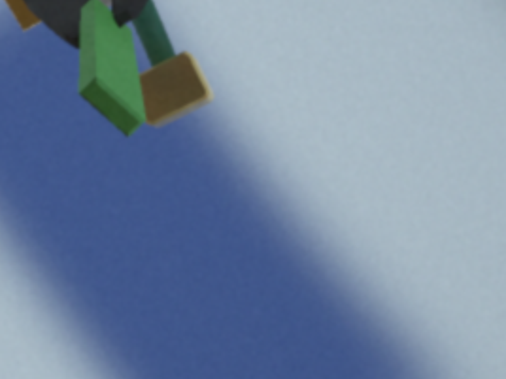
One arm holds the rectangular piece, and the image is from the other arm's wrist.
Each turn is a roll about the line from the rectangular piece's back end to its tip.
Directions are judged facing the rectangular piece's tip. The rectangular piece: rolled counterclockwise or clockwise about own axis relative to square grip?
counterclockwise
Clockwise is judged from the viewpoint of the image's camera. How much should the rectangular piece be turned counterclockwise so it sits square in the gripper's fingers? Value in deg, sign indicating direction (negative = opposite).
-18
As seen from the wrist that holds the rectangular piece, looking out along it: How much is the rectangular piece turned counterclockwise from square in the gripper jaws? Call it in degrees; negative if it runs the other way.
-18
